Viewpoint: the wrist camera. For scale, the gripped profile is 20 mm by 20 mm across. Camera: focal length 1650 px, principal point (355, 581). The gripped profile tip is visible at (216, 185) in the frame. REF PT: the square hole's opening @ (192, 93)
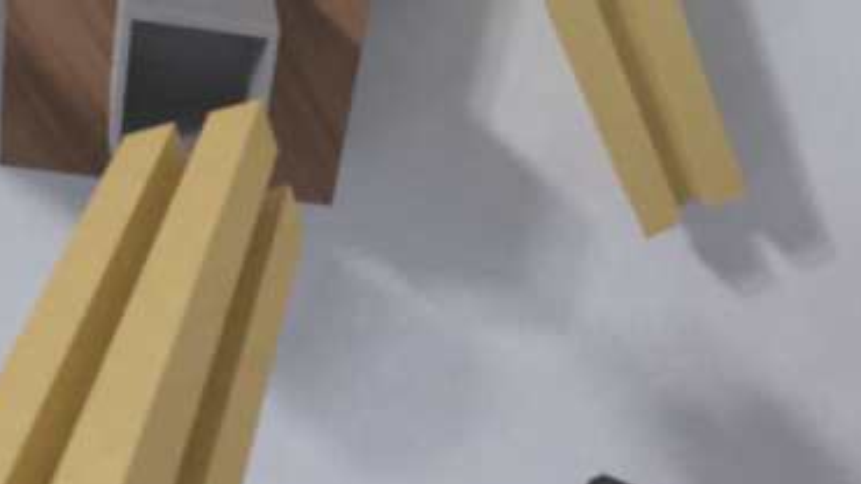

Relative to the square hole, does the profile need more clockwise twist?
Yes.
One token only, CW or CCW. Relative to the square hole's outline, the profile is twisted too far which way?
CCW
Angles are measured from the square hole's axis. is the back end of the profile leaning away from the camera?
no
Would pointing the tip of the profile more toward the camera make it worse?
No
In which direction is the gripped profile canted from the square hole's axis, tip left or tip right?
Right
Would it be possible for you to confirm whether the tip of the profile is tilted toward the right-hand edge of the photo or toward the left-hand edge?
It is tilted toward the right-hand edge.
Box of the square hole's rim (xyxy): [118, 18, 269, 164]
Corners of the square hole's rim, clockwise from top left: (131, 18), (269, 38), (249, 164), (118, 147)
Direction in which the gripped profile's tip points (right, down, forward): [0.07, -0.58, 0.81]
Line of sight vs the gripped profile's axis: 24°
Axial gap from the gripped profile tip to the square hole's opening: 30 mm
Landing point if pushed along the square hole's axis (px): (208, 95)
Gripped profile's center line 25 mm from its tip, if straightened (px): (223, 274)
